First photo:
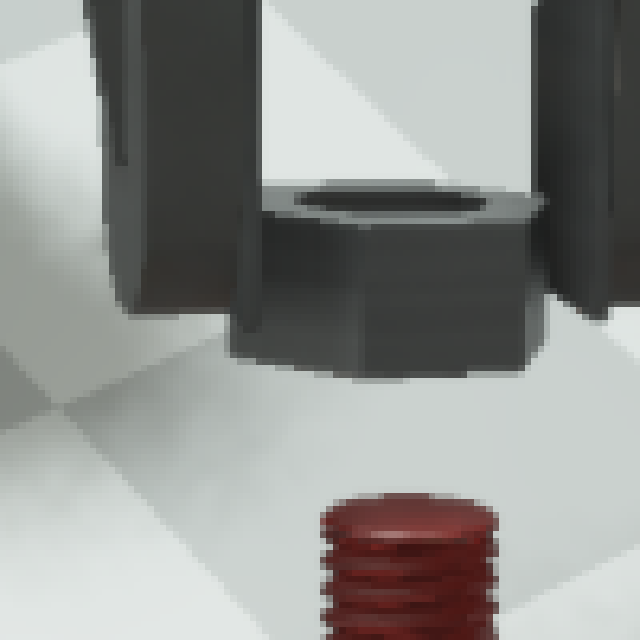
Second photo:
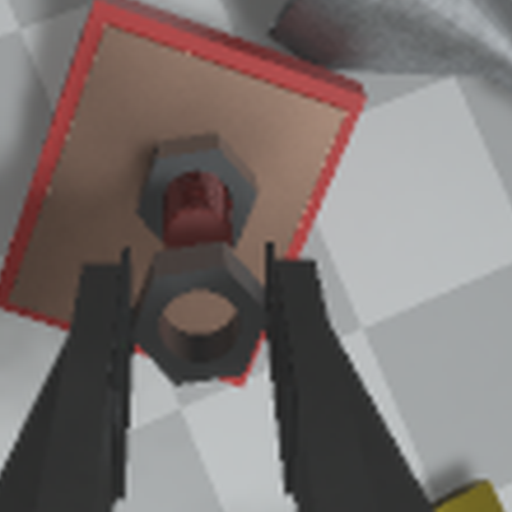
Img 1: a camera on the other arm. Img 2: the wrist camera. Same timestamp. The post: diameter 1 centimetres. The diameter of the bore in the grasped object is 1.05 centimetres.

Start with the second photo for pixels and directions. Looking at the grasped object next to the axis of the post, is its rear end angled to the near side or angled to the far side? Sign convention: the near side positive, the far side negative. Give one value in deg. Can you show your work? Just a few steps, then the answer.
If it were straight, the grasped object would be seen about 24° from end-on
It's seen about 25° from end-on
Its rear end leans 25 - 24 = 1° to the far side, so its leading end points to the near side
Answer: -1
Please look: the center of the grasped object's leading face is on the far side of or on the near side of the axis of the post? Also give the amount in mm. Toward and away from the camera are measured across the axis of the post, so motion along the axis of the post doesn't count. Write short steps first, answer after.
The second photo: leading end at x=199, y=299, post at x=198, y=240
The first photo: leading end at x=391, y=352, post at x=410, y=512
Let g be the gap along the axis, d the offset away from the second photo's camera, and s the offset to the right in the second photo
s ≈ -0.1 mm
In the second photo it looks 7.9 mm out along the axis: 0.37 g + 0.93 d = 7.9
In the first photo it looks 8.9 mm out along the axis: 0.97 g + 0.23 d - 0.05 s = 8.9
Solving: g = 7.9 mm, d = 5.4 mm
Answer: far side, 5.4 mm
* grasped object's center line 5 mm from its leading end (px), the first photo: x=392, y=263
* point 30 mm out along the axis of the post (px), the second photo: x=200, y=333
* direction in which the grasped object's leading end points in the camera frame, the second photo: [-0.01, -0.39, 0.92]
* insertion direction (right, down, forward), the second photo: [-0.01, -0.37, 0.93]
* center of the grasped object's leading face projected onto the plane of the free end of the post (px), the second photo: x=198, y=276
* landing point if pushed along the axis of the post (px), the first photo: x=390, y=490
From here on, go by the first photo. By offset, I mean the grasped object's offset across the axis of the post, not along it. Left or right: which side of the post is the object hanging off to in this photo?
left
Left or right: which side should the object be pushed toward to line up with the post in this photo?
right
